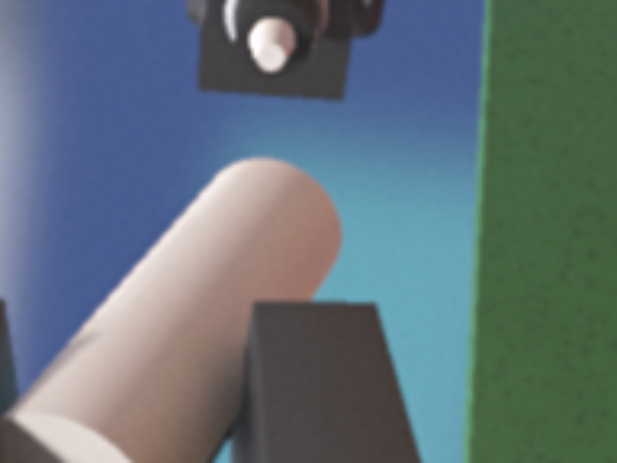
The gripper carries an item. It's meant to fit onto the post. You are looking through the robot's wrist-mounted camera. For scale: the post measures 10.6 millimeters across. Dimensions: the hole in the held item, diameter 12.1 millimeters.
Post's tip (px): (270, 57)
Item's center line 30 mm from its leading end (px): (145, 392)
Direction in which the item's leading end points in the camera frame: [0.44, -0.60, 0.67]
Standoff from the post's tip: 29 mm
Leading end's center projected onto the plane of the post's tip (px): (285, 102)

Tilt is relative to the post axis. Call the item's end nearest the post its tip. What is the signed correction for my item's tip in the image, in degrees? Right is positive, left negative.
-17.5°

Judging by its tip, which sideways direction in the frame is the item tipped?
Right

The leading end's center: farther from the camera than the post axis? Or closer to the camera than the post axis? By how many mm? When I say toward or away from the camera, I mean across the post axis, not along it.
Farther, 5 mm

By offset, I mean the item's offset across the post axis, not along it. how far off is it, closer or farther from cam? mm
farther, 5 mm
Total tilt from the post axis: 17.5°
